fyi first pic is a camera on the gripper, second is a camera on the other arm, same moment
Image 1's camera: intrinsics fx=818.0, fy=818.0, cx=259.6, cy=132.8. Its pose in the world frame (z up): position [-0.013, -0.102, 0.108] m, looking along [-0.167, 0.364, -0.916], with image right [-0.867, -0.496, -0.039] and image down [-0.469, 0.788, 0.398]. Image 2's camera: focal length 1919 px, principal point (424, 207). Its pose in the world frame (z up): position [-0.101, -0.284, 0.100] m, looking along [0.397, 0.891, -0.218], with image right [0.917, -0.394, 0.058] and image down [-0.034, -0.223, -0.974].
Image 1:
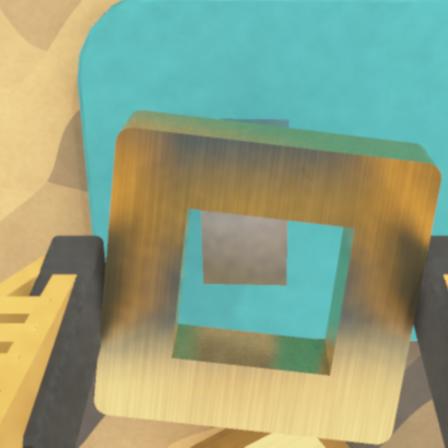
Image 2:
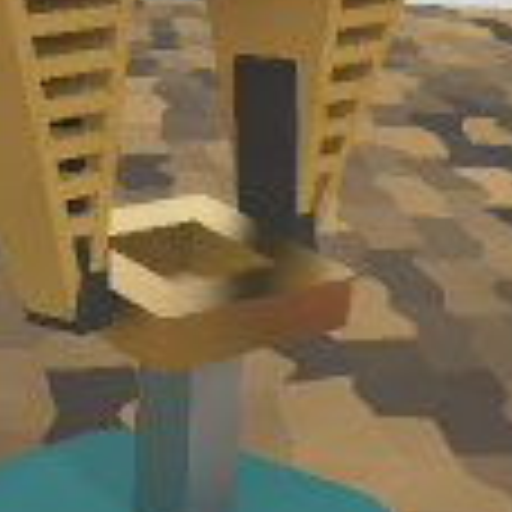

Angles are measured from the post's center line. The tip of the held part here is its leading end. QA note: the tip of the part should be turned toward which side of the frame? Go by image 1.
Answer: Right

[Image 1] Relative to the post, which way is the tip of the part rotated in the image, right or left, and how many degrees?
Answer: Left, 2 degrees

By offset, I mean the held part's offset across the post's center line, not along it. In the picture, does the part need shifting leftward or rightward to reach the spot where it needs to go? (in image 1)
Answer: It needs shifting leftward.

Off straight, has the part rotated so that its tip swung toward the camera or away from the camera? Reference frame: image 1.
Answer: Away from the camera

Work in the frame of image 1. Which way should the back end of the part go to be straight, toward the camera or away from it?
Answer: Away from the camera, by 8°.

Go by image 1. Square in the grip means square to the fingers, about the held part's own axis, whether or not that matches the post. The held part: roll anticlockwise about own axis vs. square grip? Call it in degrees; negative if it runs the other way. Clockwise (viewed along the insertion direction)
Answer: -7

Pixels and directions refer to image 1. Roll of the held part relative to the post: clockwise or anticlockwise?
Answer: Clockwise

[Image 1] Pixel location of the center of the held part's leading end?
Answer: (261, 264)

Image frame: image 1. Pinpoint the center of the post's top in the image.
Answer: (244, 248)

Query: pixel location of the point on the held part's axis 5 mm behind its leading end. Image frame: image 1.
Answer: (261, 285)

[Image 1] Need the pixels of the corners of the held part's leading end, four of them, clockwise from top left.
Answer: (128, 107), (429, 144), (380, 405), (105, 375)

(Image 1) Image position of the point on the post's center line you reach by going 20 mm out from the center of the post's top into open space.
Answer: (231, 368)

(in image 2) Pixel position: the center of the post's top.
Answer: (191, 321)

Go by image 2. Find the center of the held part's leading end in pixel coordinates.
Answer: (179, 304)

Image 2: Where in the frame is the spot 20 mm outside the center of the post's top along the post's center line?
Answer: (196, 166)

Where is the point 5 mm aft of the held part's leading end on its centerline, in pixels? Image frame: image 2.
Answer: (183, 267)

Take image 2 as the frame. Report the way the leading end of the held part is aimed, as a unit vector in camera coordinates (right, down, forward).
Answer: [-0.14, 0.93, 0.33]

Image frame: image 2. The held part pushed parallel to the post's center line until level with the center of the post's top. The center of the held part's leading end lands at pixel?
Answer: (178, 324)

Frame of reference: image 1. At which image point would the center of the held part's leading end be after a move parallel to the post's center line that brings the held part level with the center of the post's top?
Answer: (261, 251)
